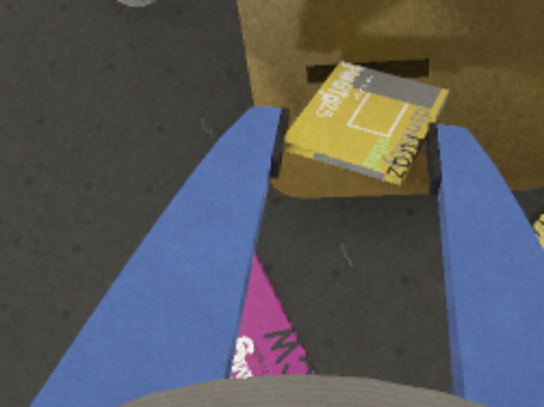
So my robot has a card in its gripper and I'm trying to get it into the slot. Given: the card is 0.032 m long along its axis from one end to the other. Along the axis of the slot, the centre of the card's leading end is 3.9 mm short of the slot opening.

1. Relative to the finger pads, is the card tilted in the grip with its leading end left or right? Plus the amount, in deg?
18° right

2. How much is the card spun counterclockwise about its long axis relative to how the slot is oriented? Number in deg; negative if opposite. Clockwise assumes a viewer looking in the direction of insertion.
-10
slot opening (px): (367, 71)
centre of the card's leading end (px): (393, 79)
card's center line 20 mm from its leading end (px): (361, 129)
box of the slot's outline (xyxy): [305, 58, 429, 83]
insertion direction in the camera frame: [0.10, -0.57, 0.81]
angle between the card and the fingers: 19°
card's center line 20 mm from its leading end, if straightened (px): (394, 132)
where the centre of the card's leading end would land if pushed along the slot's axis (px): (393, 69)
